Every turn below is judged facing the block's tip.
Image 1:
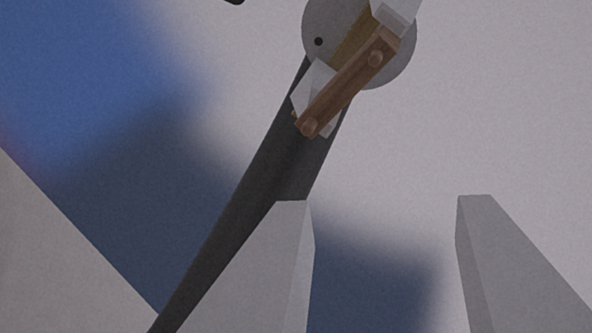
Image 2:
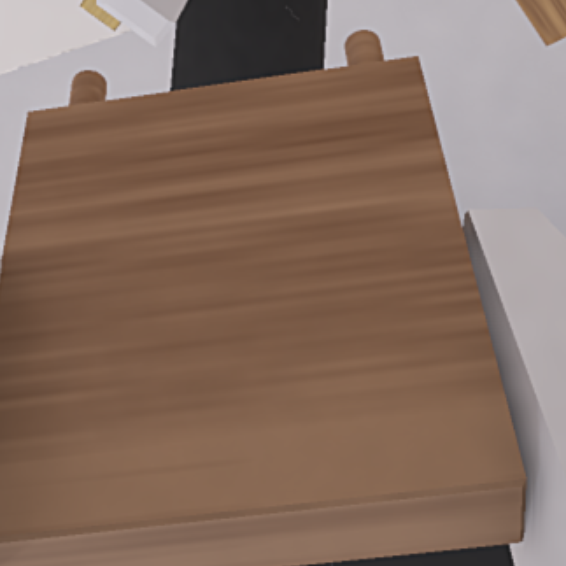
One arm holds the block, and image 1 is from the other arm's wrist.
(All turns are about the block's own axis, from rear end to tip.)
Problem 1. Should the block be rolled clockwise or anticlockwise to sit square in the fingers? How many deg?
Anticlockwise, 8°
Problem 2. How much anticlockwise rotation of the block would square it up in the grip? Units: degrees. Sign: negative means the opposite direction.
+8
